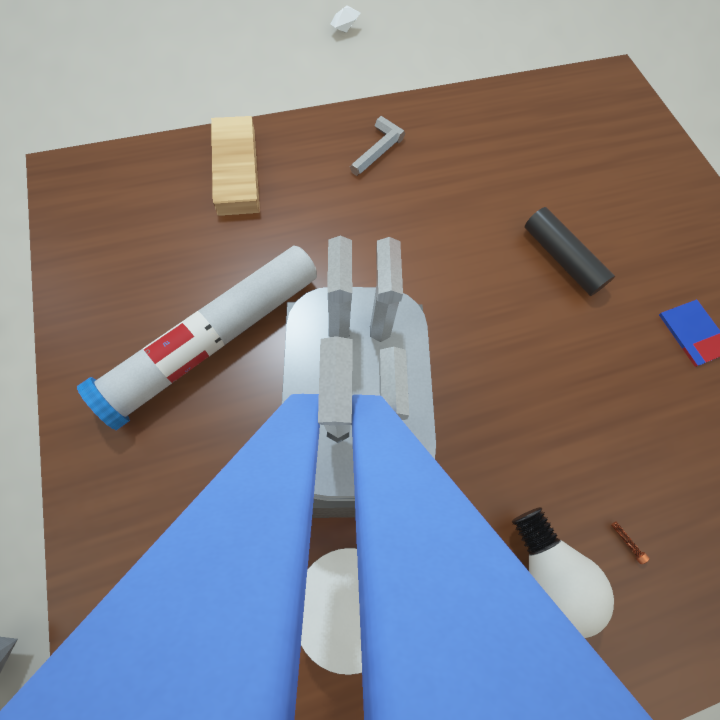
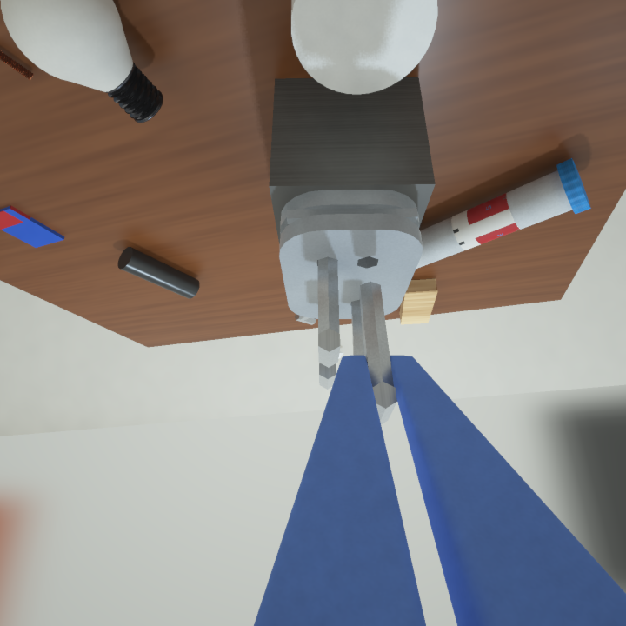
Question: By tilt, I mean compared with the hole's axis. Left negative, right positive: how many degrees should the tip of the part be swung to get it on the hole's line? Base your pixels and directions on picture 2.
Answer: 2.3°
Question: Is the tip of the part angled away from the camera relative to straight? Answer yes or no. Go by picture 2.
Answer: yes
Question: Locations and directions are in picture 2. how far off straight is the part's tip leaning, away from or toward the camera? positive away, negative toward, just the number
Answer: +8.1°
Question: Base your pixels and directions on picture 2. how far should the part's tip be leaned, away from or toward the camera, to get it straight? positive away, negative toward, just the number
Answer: -8.1°
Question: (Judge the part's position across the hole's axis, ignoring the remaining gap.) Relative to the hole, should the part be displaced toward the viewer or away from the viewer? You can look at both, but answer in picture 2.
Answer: Away from the viewer
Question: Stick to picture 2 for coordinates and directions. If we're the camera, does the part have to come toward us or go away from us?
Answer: away from us
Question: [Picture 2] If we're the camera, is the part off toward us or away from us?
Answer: toward us
